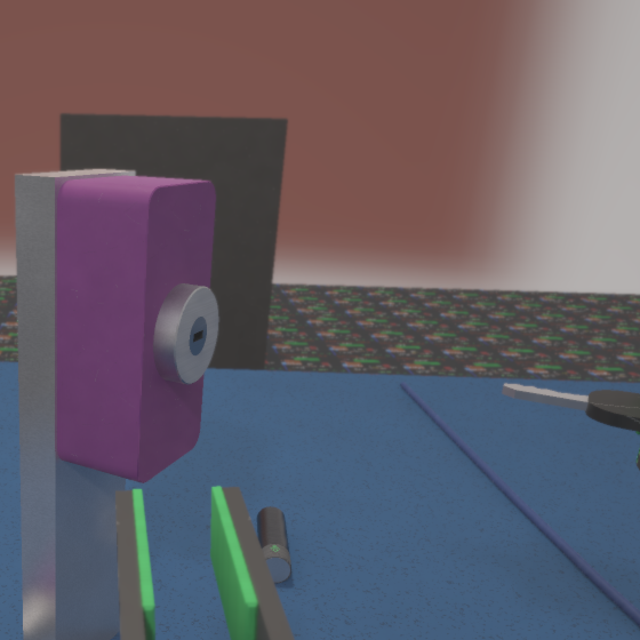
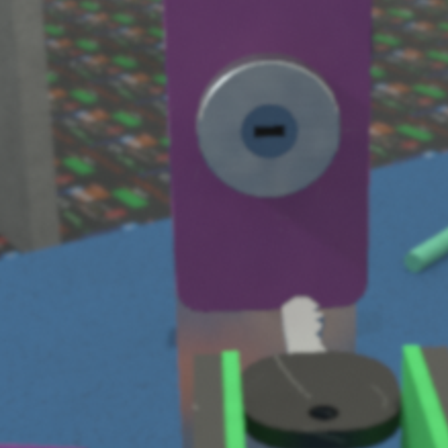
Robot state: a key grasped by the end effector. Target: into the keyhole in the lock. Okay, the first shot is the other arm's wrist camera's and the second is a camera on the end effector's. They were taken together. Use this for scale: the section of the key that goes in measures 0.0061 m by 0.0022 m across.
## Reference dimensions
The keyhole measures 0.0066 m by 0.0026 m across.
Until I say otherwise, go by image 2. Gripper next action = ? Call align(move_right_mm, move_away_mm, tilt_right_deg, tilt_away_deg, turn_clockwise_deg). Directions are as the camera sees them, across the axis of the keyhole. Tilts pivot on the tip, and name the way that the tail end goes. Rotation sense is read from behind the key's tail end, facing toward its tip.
align(0.0, 0.0, 0, 0, 0)
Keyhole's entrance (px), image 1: [198, 336]
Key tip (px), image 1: [503, 388]
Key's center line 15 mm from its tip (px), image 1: [571, 400]
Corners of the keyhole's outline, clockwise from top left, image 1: [193, 334], [203, 329], [202, 338], [193, 342]
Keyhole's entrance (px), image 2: [269, 131]
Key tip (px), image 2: [301, 304]
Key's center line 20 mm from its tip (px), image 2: [313, 367]
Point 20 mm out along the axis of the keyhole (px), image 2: [275, 162]
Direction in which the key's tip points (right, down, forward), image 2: [-0.01, -0.37, 0.93]
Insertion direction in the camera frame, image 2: [-0.01, -0.37, 0.93]
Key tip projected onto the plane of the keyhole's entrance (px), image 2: [269, 131]
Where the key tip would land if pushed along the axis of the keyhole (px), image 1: [198, 336]
